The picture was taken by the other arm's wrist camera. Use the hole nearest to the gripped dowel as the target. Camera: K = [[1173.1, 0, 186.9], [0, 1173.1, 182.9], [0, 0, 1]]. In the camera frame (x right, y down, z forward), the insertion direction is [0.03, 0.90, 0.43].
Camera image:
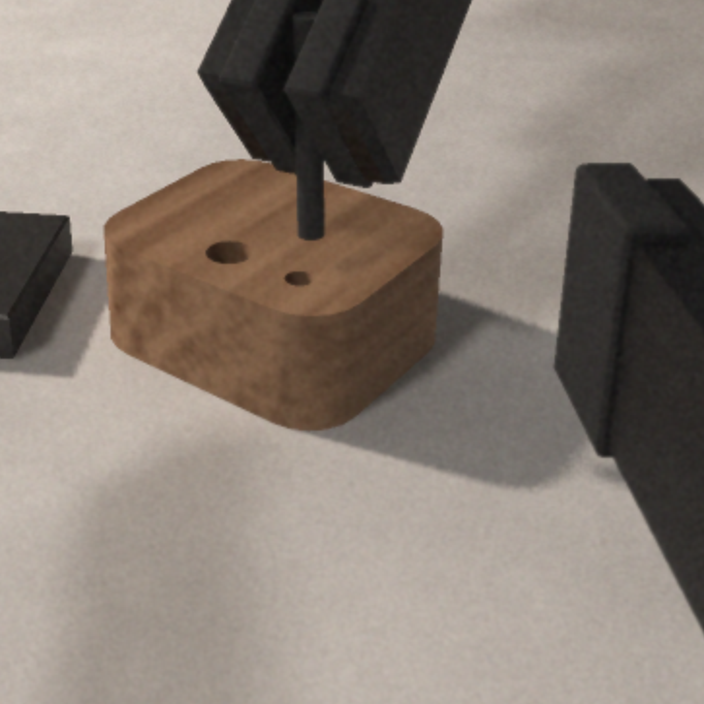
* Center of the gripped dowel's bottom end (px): (311, 234)
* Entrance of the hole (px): (299, 278)
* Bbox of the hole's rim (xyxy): [284, 271, 313, 285]
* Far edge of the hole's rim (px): (299, 271)
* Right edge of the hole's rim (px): (313, 278)
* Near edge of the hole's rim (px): (298, 285)
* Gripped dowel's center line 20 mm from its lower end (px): (309, 117)
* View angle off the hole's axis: 59.6°
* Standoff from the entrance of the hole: 0.0094 m
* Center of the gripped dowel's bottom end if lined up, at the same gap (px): (299, 228)
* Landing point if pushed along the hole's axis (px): (310, 285)
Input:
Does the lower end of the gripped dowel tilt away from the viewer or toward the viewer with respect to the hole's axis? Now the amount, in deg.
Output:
1.4° toward
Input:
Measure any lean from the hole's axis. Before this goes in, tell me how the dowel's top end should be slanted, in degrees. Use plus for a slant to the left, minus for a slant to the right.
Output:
-1.8°
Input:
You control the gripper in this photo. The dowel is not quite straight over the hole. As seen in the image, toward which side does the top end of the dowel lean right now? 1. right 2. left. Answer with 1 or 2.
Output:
2
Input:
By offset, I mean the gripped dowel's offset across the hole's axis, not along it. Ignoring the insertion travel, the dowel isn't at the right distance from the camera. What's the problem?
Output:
It's too close to the camera.
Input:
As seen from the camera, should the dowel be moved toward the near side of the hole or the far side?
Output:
far
